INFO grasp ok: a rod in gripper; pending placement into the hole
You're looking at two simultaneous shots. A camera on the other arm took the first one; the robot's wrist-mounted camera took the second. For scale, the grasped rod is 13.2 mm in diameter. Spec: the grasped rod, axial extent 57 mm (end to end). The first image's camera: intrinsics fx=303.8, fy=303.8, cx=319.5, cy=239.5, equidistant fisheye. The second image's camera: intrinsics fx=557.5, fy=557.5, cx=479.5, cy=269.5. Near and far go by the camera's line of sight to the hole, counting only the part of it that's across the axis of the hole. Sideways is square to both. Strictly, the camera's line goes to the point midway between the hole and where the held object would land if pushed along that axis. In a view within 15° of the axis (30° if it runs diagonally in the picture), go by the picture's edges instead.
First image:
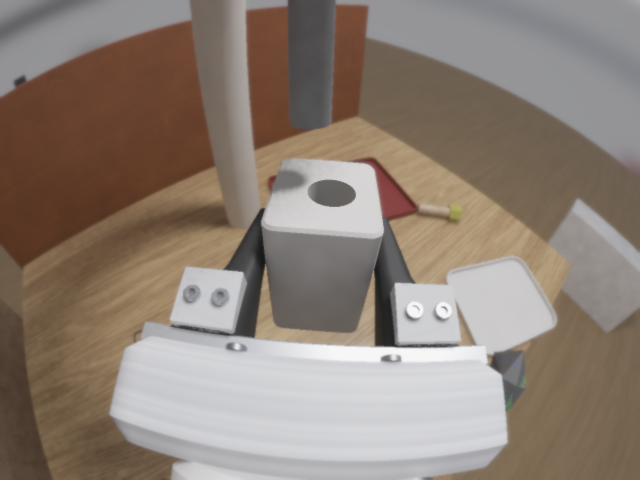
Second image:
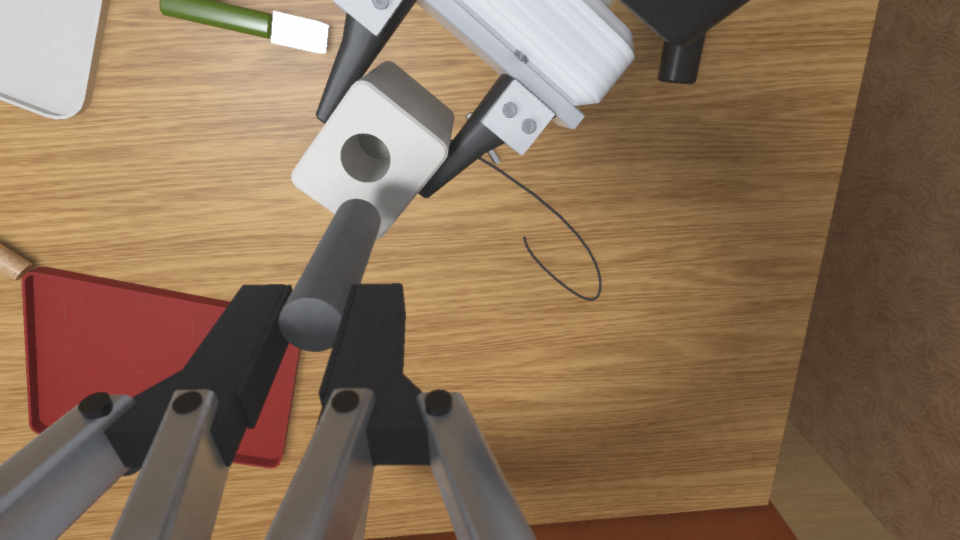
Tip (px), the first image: (310,121)
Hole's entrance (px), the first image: (331,192)
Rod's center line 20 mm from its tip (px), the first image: (310,60)
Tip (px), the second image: (358,219)
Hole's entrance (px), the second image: (365,158)
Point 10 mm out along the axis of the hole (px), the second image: (359,167)
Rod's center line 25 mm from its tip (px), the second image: (341,257)
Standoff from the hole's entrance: 20.0 mm
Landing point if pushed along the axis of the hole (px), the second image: (370,197)
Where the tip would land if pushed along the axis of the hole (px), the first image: (308,175)
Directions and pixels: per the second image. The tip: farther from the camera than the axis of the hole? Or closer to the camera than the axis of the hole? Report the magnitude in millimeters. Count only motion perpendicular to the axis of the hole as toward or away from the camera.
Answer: 10.5 mm farther
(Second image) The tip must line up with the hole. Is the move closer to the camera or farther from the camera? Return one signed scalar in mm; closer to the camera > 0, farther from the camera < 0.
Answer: 10.5
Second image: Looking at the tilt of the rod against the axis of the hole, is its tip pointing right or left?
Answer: Left
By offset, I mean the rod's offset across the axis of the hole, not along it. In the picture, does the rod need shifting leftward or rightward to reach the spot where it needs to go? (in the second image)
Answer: It needs shifting leftward.
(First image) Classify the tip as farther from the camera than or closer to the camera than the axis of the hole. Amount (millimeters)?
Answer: 10.0 mm farther
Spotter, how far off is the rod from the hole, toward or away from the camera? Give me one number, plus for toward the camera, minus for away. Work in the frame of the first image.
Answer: -10.0 mm
